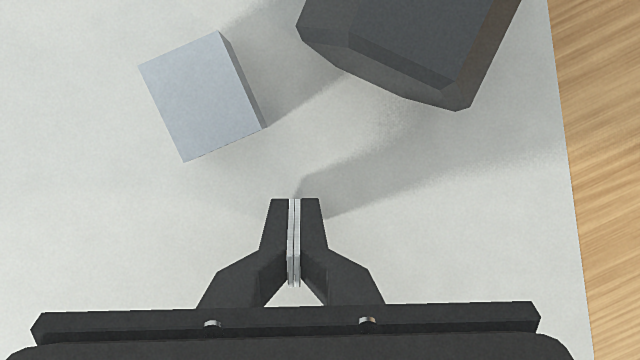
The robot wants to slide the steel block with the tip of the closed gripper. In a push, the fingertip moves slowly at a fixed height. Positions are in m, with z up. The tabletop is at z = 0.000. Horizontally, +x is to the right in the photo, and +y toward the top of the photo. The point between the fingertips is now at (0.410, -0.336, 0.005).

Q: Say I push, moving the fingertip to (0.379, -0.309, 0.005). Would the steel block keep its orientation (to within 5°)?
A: No
